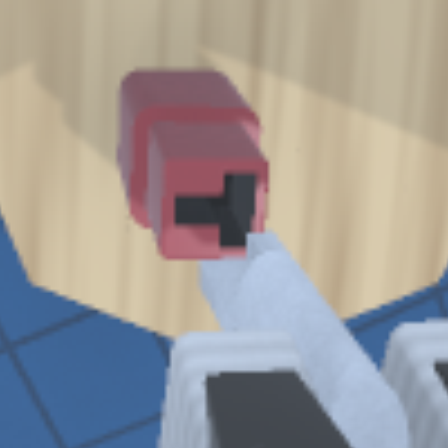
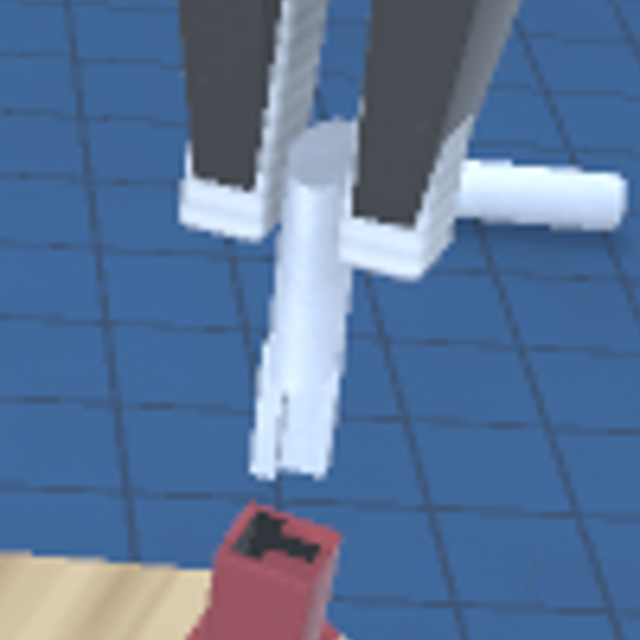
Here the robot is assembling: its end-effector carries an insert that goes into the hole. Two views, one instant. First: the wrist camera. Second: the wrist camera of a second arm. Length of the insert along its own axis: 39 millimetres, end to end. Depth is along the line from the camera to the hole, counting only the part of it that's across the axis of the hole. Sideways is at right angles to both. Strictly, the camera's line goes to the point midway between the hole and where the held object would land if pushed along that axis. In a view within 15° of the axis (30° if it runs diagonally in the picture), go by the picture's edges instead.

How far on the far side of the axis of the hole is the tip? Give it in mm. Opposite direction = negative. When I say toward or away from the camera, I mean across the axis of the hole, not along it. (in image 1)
+3.2
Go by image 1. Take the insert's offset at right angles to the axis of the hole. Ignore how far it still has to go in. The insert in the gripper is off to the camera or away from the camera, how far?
Away from the camera, 3.2 mm.
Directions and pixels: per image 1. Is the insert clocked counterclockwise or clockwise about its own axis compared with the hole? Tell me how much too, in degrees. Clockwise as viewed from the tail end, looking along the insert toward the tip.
Counterclockwise, 4 degrees
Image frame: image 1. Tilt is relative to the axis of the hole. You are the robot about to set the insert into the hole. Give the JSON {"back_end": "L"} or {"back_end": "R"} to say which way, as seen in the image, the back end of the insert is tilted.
{"back_end": "R"}
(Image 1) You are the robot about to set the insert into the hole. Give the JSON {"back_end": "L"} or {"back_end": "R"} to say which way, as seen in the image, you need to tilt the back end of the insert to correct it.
{"back_end": "L"}
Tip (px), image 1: (234, 268)
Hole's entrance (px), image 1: (214, 211)
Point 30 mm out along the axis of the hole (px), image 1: (270, 333)
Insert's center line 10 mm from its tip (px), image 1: (259, 309)
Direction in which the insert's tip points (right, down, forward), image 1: [-0.04, -0.27, 0.96]
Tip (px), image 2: (292, 464)
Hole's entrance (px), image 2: (279, 542)
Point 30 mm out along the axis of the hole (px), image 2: (323, 317)
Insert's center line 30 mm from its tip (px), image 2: (319, 227)
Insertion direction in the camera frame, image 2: [-0.10, 0.79, 0.60]
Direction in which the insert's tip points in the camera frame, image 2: [-0.04, 0.81, 0.59]
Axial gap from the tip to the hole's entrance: 8.5 mm
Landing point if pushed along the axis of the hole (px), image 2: (281, 524)
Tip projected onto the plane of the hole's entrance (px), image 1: (221, 237)
